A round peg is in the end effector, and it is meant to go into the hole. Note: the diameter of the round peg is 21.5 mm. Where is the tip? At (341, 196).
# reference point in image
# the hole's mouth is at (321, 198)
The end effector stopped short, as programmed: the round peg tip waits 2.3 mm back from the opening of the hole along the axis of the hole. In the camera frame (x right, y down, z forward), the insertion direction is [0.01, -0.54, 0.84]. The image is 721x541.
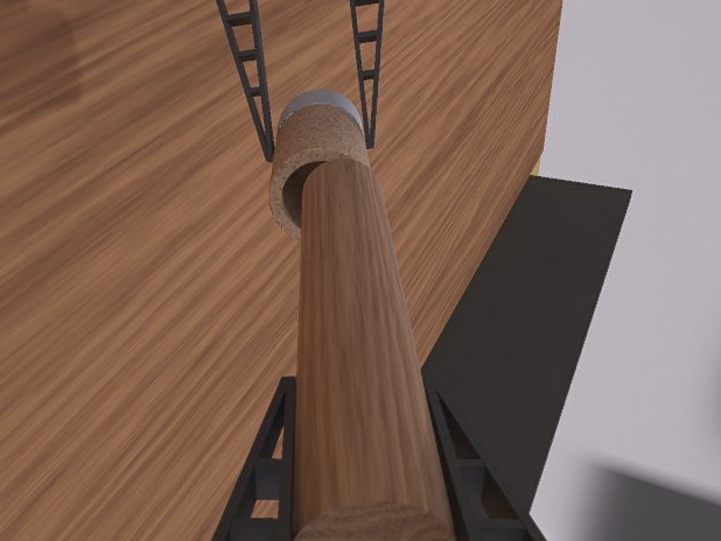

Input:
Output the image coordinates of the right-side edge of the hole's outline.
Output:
(361, 196)
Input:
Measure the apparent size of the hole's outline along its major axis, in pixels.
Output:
80 px
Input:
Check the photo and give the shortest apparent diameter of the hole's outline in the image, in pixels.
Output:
73 px
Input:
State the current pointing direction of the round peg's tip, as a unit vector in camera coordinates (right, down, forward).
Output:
[0.01, -0.54, 0.84]
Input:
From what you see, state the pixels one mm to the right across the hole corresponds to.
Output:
3.6
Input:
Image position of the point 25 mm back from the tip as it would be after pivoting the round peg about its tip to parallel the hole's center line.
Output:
(345, 239)
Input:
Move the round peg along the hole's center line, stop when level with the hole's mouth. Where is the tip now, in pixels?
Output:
(341, 192)
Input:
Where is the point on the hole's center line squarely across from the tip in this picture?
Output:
(321, 202)
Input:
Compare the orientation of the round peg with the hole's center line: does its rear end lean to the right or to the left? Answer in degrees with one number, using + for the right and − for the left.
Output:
0
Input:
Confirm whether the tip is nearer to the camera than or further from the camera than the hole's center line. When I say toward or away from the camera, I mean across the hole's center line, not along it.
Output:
nearer
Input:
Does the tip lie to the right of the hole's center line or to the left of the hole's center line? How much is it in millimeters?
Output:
right, 6 mm
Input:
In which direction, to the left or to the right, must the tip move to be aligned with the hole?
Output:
left
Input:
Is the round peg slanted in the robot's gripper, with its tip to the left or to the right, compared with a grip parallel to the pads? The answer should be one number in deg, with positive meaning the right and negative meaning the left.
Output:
0
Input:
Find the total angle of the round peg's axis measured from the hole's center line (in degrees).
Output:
0 degrees
